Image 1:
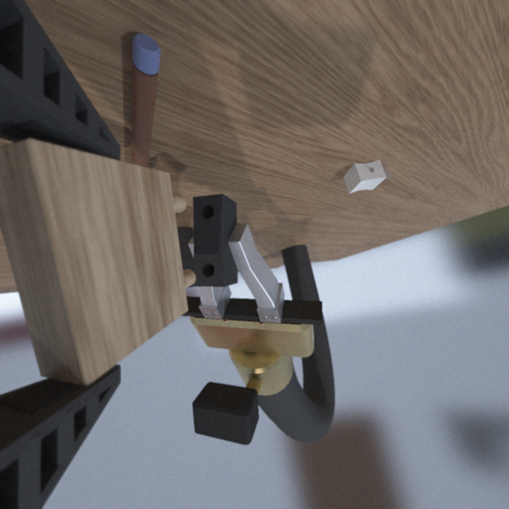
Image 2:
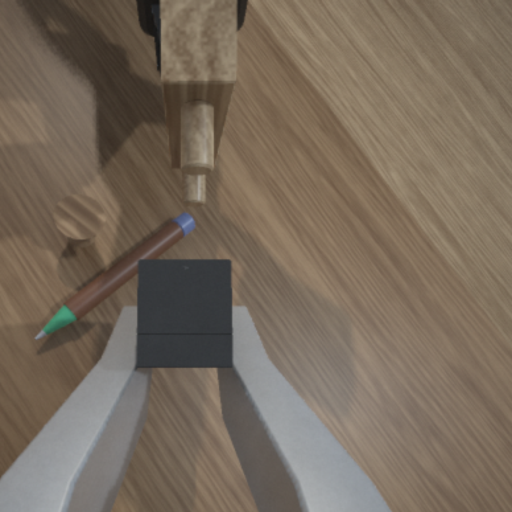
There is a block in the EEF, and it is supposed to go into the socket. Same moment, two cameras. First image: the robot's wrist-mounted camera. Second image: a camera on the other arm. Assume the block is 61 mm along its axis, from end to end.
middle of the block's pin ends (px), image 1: (184, 241)
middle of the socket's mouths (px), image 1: (207, 240)
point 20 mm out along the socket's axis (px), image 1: (189, 237)
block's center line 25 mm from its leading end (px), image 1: (146, 249)
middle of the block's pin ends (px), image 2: (195, 190)
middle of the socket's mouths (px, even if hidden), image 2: (184, 286)
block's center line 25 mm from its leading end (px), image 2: (194, 105)
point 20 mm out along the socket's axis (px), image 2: (184, 222)
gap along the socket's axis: 29.2 mm
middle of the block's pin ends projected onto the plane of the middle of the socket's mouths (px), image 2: (195, 284)
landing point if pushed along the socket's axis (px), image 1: (212, 244)
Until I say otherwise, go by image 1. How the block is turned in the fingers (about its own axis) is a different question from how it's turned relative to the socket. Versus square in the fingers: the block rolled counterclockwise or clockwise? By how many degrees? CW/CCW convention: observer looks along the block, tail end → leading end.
0 degrees
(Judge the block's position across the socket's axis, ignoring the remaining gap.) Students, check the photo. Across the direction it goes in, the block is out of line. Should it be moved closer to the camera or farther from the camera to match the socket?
Farther
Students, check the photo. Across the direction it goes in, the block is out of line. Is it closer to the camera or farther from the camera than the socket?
Closer
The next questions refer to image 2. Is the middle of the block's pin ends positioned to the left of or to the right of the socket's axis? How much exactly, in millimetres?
right, 3.3 mm
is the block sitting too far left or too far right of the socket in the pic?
too far right
